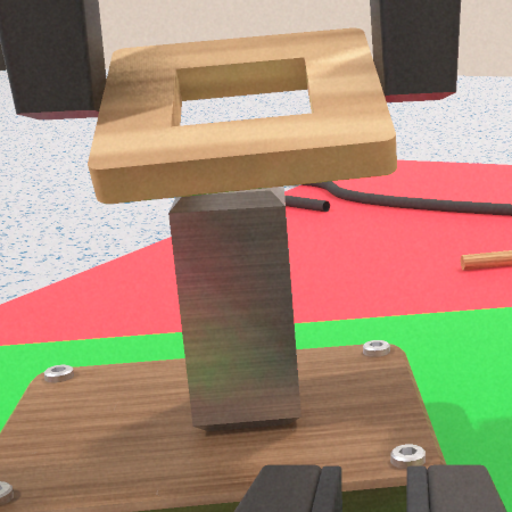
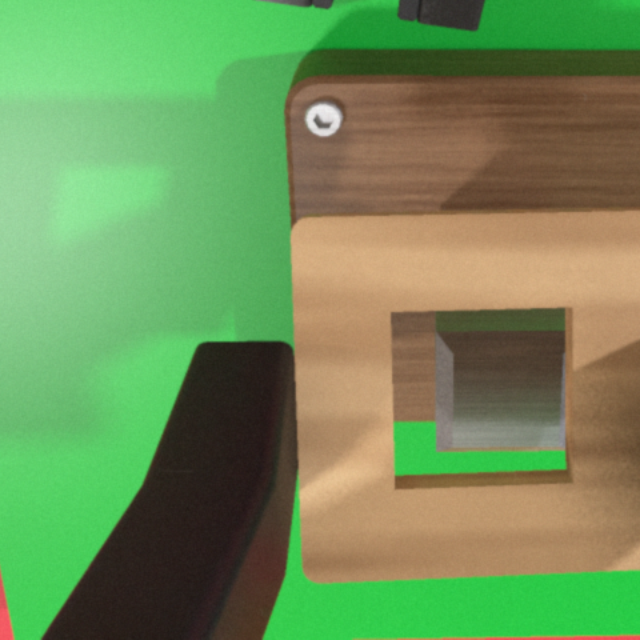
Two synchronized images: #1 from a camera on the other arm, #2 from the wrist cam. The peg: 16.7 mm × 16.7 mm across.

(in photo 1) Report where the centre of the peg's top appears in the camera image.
(228, 184)
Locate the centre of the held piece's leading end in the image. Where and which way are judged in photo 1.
(246, 123)
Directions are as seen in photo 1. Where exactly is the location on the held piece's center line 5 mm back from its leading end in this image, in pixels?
(241, 90)
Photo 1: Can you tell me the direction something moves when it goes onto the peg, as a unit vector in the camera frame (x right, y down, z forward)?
[0.03, 0.95, 0.32]
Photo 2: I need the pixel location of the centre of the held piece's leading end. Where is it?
(479, 387)
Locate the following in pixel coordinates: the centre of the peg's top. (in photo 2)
(507, 401)
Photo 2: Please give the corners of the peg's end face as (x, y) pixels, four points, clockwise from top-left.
(453, 354), (563, 354), (558, 446), (452, 447)
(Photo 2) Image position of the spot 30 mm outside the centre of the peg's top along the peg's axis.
(525, 569)
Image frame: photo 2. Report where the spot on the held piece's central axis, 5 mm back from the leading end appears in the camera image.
(483, 398)
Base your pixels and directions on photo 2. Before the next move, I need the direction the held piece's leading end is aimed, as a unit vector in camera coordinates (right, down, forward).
[-0.08, -0.13, 0.99]
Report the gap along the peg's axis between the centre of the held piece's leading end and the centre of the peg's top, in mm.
10 mm
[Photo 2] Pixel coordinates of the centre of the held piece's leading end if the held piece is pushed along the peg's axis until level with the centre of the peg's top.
(475, 341)
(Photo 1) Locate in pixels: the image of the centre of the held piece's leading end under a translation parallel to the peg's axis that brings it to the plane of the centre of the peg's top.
(252, 193)
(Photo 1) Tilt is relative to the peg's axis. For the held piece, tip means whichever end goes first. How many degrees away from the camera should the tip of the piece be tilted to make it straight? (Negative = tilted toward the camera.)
-18°
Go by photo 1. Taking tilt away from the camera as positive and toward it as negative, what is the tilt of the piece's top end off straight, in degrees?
-18°
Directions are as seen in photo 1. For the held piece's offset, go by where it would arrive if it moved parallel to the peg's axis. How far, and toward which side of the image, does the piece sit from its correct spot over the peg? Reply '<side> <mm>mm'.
right 3mm
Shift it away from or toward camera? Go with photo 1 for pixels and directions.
Away
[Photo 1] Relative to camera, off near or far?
Near
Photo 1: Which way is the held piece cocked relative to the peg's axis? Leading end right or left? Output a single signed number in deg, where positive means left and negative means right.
-3
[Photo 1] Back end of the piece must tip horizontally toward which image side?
Right
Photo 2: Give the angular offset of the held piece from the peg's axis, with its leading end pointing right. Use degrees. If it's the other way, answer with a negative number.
-4
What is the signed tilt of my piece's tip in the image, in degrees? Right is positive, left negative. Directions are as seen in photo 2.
-4°
